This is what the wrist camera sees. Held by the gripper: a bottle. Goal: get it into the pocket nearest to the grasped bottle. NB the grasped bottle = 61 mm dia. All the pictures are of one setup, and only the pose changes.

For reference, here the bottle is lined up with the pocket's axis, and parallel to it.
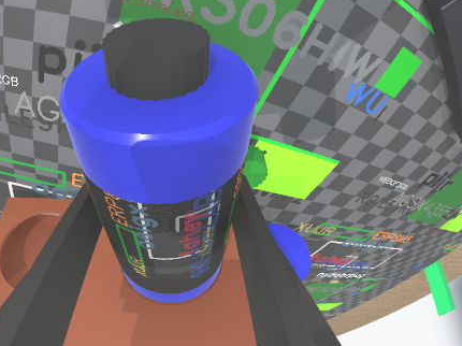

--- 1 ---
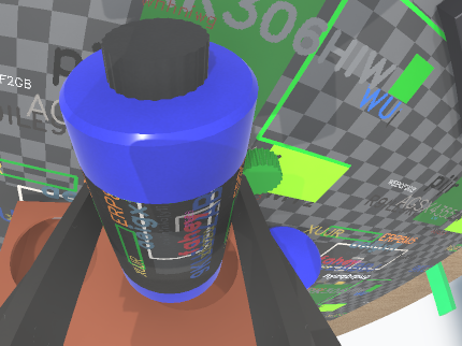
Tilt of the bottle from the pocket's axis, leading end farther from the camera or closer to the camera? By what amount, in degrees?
0°

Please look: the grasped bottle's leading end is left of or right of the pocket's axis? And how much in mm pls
9.1 mm left

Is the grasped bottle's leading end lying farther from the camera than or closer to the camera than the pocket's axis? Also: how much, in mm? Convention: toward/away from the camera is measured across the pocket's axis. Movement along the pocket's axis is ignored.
2.9 mm farther
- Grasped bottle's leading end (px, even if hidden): (171, 256)
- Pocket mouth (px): (186, 260)
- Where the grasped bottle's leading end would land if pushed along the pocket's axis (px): (171, 257)
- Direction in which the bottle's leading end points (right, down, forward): [0.00, 0.66, 0.75]
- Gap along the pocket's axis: 1.3 mm

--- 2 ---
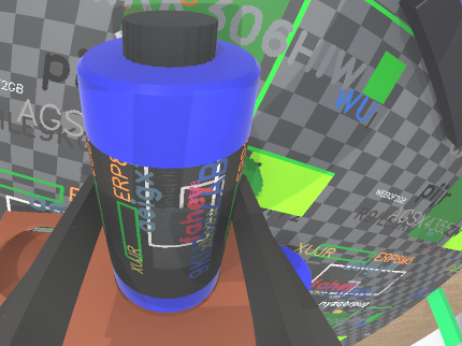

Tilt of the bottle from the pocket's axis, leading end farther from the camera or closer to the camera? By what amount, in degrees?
0°

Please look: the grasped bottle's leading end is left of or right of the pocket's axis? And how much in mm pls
0.0 mm

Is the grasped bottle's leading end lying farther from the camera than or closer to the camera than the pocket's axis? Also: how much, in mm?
0.3 mm closer
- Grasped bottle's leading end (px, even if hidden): (166, 267)
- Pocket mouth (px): (166, 268)
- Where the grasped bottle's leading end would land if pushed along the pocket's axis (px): (166, 268)
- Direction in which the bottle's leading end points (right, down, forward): [-0.04, 0.78, 0.63]
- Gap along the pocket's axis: 1.9 mm

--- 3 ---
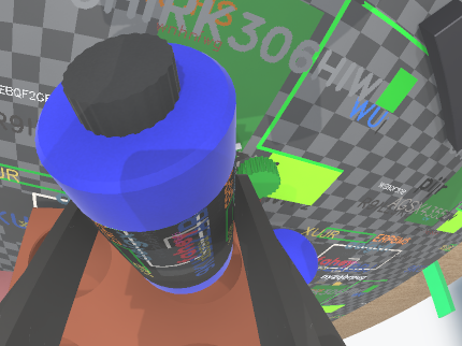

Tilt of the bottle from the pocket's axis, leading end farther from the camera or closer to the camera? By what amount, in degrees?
9° farther

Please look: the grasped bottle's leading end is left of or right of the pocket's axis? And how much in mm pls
7.7 mm left

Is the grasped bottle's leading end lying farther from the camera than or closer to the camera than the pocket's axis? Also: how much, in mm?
1.1 mm farther
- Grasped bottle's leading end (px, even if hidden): (183, 246)
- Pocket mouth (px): (194, 260)
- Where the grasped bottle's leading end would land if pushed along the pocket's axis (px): (183, 258)
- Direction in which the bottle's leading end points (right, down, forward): [0.13, 0.56, 0.82]
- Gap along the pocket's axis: 16.1 mm
